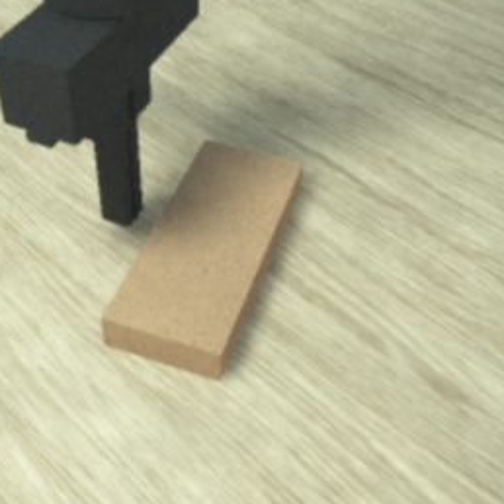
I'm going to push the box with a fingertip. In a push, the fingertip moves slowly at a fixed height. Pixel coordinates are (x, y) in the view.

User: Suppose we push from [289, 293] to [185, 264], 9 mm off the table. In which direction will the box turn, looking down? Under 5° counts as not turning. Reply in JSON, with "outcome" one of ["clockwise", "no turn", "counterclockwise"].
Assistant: {"outcome": "clockwise"}
